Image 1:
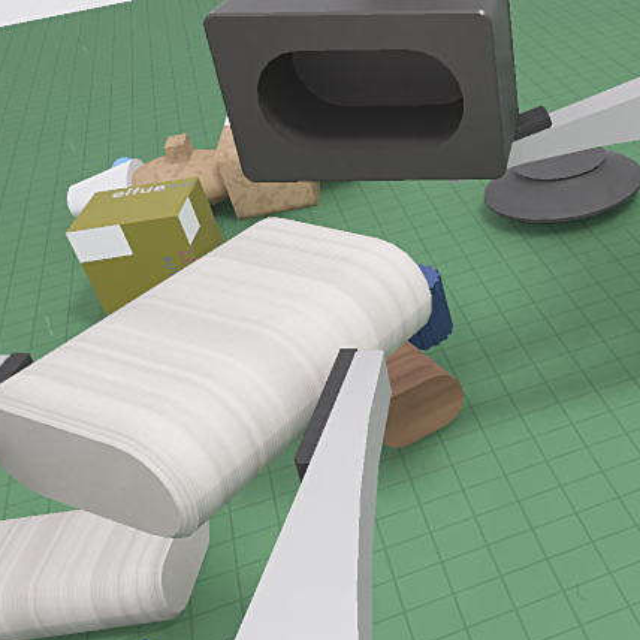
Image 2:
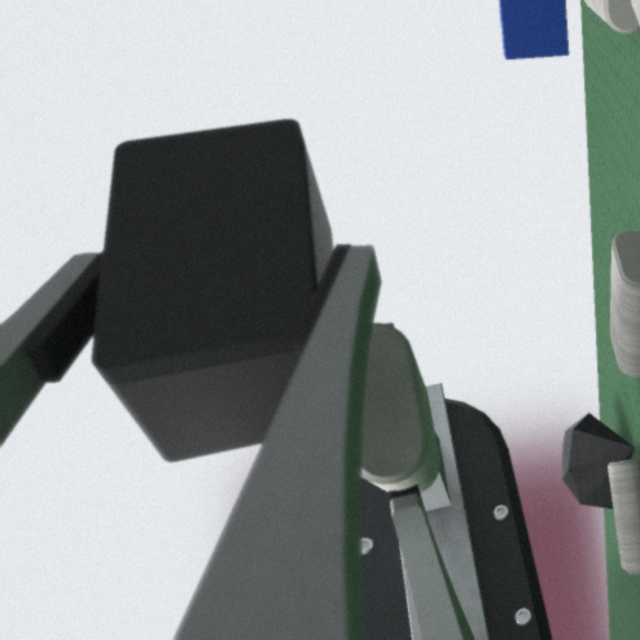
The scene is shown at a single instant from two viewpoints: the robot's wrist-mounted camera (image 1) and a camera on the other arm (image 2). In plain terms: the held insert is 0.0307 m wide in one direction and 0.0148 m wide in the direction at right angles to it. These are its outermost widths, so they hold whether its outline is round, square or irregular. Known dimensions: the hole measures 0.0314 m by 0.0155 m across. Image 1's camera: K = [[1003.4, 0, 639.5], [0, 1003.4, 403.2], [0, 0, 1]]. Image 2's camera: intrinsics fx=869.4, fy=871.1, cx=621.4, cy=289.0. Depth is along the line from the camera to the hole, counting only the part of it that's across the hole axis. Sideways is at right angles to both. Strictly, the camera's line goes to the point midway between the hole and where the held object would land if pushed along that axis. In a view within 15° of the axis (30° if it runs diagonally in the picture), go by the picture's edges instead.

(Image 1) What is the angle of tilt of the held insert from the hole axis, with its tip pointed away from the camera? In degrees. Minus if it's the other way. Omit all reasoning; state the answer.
-14
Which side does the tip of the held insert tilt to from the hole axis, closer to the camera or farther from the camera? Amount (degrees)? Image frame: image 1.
Closer, 14°
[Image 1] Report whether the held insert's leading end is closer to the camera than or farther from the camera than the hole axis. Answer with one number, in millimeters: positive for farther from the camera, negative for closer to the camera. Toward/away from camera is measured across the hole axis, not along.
12
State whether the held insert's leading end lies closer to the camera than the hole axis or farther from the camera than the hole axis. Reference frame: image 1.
Farther
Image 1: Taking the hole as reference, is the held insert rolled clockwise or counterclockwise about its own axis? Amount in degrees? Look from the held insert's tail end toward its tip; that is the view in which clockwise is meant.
0°
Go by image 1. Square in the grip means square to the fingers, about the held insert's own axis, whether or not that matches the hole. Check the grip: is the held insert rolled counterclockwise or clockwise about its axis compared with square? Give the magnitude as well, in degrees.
0°
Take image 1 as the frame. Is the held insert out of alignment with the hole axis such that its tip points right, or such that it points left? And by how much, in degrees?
Right, 19°
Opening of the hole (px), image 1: [361, 101]
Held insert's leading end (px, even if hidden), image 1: [343, 271]
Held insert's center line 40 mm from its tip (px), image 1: [126, 435]
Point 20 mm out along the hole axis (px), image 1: [329, 153]
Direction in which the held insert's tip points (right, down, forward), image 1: [0.40, -0.56, 0.73]
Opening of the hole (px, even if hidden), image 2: [255, 331]
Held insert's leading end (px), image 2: [380, 400]
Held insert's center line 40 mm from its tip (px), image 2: [399, 427]
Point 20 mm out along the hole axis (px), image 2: [287, 398]
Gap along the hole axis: 26 mm
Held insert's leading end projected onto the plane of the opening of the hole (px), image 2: [353, 315]
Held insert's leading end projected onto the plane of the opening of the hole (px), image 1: [380, 193]
